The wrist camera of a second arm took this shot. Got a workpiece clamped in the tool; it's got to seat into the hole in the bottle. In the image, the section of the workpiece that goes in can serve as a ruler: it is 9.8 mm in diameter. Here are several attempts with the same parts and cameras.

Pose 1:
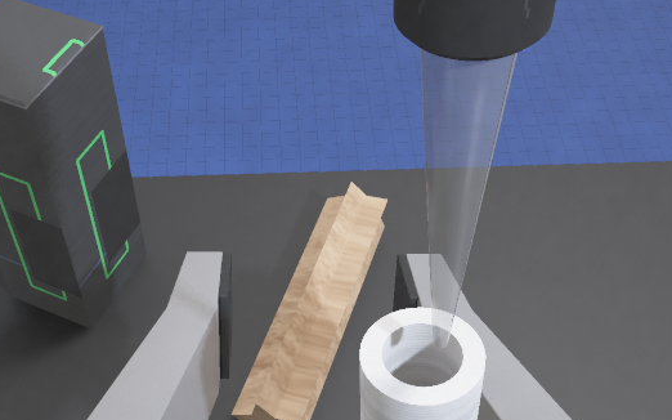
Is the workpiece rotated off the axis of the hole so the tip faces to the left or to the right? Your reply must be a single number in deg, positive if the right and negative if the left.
0
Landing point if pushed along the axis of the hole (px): (438, 359)

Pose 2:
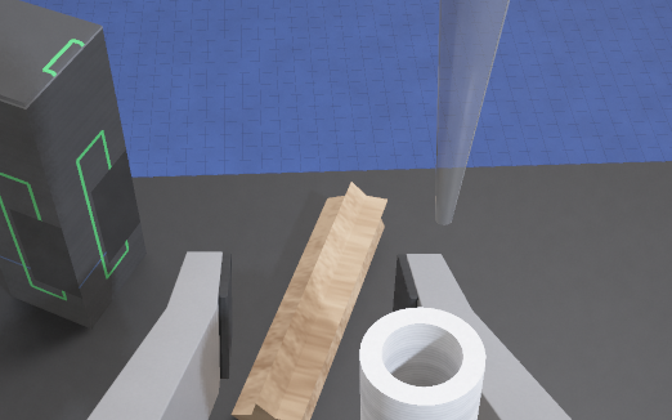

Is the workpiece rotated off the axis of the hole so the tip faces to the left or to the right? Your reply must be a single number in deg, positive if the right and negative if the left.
-3
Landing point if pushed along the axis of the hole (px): (432, 352)
